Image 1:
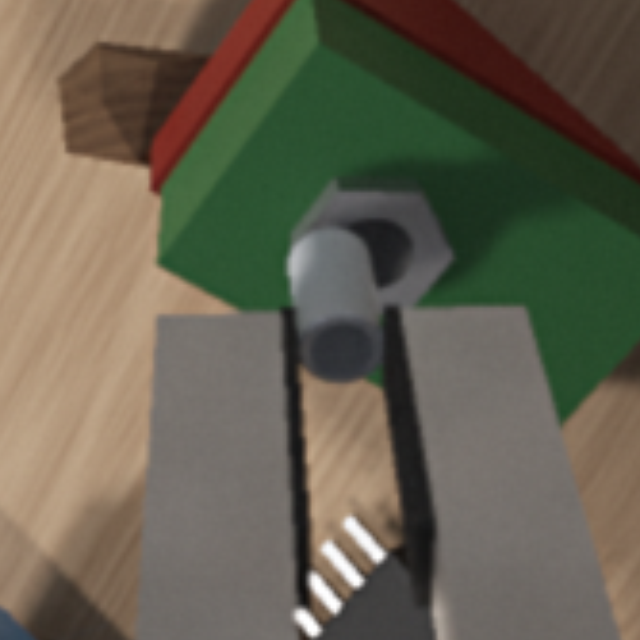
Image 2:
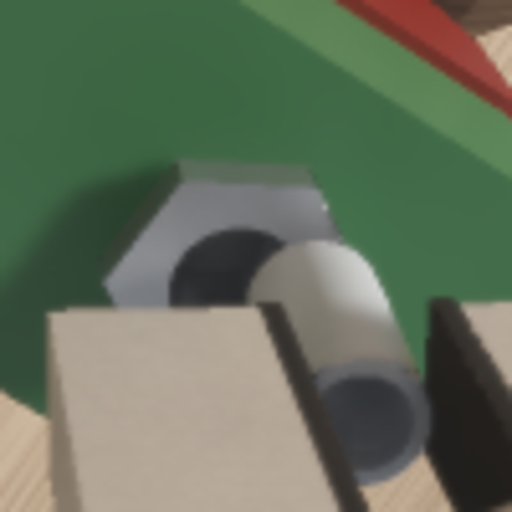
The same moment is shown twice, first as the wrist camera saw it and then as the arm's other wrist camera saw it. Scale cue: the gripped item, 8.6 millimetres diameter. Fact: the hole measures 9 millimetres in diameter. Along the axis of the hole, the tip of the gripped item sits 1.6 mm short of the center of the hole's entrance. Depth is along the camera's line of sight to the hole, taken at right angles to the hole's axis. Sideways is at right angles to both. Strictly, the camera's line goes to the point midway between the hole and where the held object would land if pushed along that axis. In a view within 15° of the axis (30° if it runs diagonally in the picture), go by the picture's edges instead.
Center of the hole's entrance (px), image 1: [372, 254]
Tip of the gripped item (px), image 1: [329, 262]
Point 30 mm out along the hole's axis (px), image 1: [402, 428]
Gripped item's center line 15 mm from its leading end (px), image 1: [341, 347]
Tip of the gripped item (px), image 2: [313, 301]
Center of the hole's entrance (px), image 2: [236, 290]
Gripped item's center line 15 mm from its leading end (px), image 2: [359, 420]
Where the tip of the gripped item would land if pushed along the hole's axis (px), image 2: [308, 289]
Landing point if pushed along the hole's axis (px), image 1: [328, 254]

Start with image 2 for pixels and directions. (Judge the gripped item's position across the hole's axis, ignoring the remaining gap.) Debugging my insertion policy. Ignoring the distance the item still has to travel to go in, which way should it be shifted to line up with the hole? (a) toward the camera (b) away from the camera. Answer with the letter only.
a

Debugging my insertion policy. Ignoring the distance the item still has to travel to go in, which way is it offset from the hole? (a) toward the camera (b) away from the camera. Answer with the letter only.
b

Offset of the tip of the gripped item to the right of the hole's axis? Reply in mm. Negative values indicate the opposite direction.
4

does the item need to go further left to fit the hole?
yes

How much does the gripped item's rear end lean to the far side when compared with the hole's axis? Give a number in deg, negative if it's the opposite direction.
-2

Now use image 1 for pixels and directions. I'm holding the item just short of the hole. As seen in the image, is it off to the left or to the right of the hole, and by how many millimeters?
To the left, 5 mm

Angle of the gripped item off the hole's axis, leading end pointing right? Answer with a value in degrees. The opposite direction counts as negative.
-1
